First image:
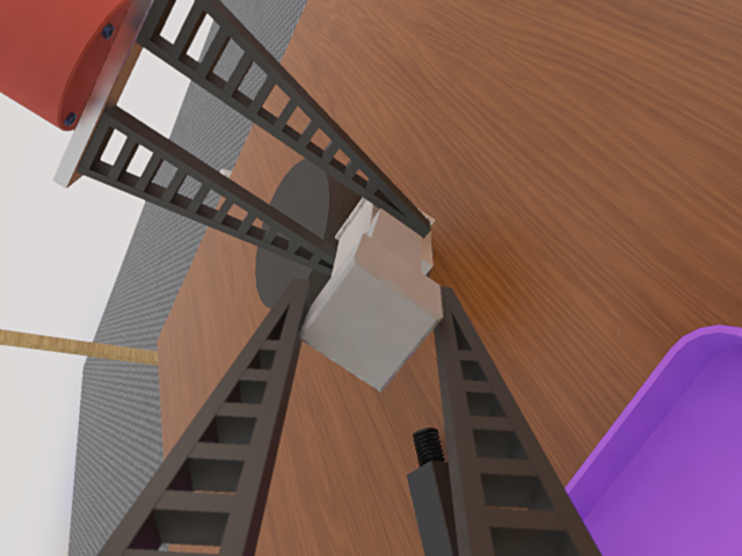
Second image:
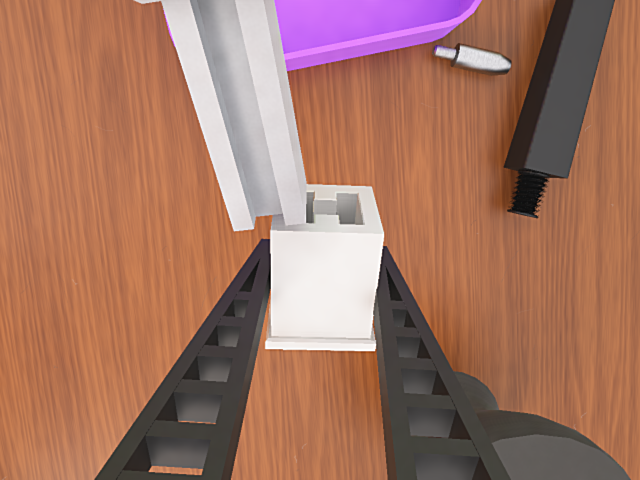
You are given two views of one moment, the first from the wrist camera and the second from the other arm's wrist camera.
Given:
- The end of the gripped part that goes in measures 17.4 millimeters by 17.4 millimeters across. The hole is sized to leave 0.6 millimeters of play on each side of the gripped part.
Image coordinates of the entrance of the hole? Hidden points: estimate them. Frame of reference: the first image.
[381, 273]
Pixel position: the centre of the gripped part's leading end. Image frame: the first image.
[386, 241]
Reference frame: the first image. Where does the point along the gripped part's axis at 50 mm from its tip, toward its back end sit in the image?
[376, 291]
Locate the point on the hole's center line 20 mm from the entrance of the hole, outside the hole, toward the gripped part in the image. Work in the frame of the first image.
[378, 304]
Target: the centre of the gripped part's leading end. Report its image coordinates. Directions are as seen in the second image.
[272, 205]
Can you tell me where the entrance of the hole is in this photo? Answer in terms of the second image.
[325, 206]
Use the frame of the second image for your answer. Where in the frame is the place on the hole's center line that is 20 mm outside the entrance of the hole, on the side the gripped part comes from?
[330, 134]
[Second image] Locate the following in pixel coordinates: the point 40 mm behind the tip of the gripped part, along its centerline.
[233, 44]
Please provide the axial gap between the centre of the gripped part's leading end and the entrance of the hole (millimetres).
3.0 mm
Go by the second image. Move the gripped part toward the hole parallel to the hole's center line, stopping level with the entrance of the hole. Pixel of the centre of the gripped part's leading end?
[272, 216]
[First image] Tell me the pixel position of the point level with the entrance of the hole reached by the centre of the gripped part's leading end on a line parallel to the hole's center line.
[387, 237]
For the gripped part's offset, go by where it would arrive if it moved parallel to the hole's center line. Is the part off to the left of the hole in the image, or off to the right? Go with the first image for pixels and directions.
It's off to the right.
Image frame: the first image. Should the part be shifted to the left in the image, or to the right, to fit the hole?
It should be shifted to the left.
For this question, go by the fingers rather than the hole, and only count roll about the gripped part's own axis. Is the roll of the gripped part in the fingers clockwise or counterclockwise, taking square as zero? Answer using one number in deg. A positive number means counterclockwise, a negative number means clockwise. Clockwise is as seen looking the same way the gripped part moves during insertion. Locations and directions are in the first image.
-32
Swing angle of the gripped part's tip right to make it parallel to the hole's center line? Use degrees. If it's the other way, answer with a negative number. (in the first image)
-2
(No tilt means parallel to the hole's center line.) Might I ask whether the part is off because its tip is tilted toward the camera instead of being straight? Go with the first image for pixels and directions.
No
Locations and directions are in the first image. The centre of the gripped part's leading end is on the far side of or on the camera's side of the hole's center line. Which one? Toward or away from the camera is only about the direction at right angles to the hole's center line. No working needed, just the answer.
Camera's side
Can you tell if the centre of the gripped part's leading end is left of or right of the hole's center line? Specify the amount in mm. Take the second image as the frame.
Left, 14.0 mm
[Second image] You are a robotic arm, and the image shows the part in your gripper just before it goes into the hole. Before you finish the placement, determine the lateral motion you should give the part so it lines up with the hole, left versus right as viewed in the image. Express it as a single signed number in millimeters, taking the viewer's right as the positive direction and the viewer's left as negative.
+14.0 mm
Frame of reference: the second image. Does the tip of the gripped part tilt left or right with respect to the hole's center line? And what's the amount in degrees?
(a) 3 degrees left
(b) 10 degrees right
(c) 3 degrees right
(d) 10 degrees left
b
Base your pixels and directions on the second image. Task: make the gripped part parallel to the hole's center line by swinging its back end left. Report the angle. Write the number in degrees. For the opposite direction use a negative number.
-10
